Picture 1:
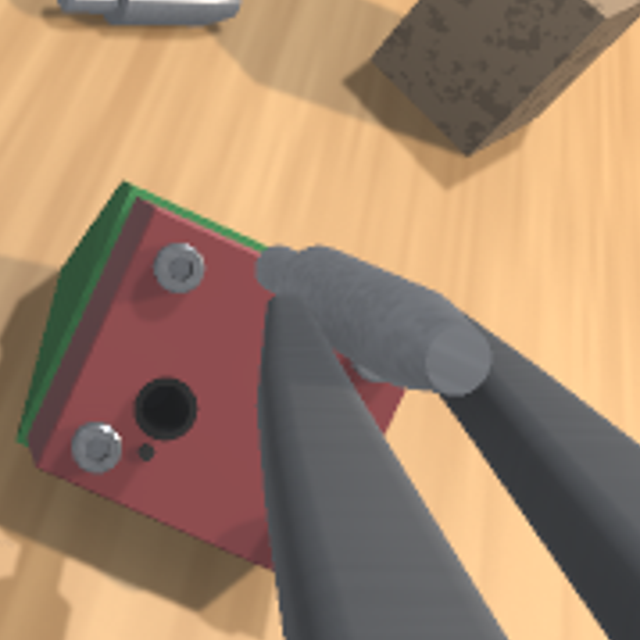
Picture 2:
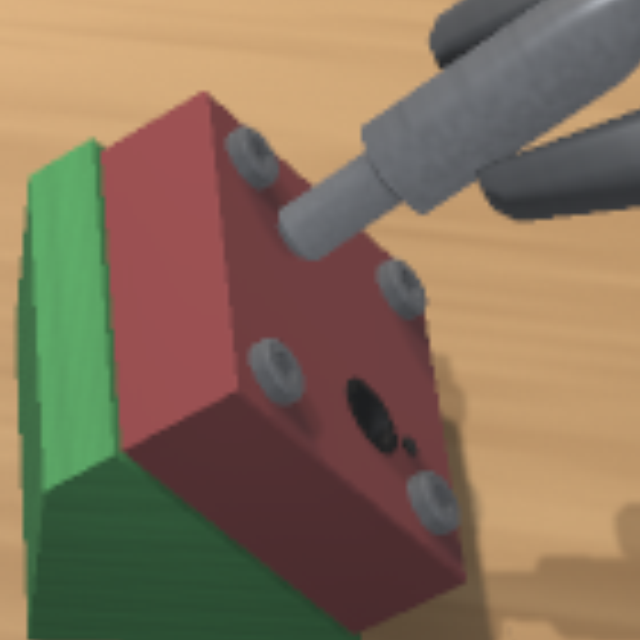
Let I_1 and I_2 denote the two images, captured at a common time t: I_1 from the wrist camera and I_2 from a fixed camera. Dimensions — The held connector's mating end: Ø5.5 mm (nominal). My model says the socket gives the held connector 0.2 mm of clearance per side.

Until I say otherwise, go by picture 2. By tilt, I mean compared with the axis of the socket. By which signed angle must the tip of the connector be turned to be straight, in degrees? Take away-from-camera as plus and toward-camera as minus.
+5°
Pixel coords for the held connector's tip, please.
(291, 240)
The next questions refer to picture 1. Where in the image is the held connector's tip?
(274, 267)
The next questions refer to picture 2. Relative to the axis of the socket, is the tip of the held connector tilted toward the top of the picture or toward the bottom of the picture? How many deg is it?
down, 5°
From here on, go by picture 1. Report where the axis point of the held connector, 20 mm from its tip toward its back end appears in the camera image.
(357, 309)
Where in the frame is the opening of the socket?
(165, 409)
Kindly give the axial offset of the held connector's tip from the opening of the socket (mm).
7 mm
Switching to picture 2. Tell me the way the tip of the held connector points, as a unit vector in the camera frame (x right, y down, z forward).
[-0.69, 0.54, 0.48]
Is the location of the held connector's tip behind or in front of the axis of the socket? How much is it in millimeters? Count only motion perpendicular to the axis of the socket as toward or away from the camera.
in front, 13 mm
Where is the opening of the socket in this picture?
(371, 416)
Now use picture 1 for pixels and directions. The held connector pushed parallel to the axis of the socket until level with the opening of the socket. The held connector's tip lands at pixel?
(257, 257)
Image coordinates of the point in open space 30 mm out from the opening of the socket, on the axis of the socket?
(229, 496)
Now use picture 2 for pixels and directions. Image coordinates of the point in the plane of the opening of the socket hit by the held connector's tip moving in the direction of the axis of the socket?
(227, 275)
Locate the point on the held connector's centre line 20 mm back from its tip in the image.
(481, 110)
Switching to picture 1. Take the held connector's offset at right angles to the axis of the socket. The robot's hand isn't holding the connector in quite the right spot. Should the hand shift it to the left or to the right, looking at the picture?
It should shift it to the left.
